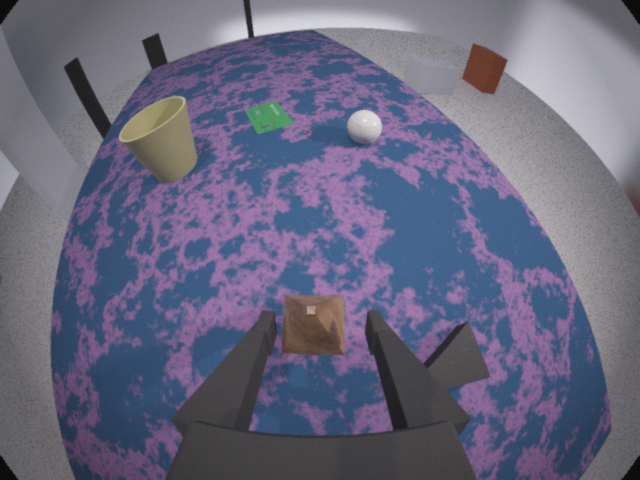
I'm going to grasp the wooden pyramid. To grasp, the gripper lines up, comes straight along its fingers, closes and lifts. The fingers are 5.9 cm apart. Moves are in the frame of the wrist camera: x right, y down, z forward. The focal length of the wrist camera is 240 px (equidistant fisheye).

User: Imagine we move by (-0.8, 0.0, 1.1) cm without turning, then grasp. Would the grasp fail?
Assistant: No

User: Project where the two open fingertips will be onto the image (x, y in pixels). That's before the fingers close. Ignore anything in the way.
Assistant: (267, 316) and (351, 317)
